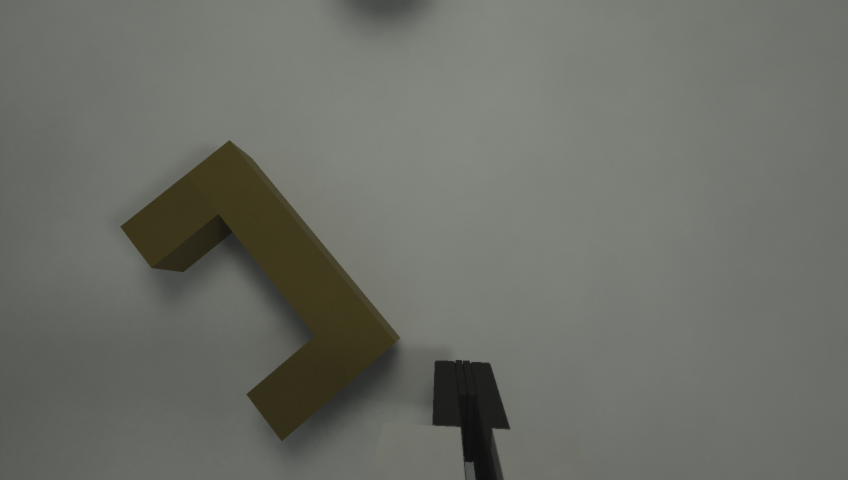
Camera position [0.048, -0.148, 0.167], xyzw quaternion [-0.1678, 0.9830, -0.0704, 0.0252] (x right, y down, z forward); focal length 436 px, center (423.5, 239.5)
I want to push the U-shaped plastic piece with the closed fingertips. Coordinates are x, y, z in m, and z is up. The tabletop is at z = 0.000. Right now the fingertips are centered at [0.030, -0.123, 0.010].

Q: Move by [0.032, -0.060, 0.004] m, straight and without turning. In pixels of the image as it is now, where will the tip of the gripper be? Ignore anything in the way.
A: [430, 197]

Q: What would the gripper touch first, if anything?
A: Nothing

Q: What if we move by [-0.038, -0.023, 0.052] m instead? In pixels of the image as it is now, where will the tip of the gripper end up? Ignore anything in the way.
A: [665, 391]
